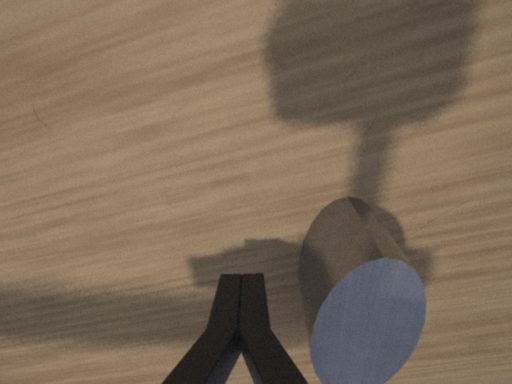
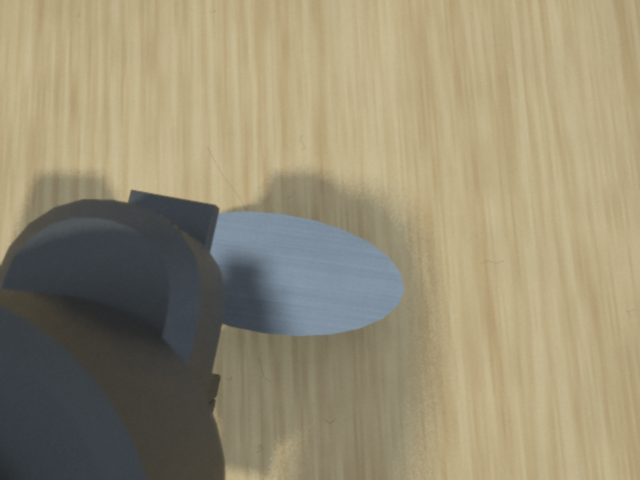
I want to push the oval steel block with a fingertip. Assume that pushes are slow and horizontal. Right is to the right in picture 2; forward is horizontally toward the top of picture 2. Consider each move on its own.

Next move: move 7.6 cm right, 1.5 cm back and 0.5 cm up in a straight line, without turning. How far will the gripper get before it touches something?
All the way

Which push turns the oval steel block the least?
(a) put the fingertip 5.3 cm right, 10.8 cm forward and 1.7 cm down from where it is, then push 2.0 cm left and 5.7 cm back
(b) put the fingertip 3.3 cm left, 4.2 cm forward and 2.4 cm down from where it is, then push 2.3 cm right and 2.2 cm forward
(a)

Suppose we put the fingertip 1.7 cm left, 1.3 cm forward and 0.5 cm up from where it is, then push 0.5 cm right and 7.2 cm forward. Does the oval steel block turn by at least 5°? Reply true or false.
true
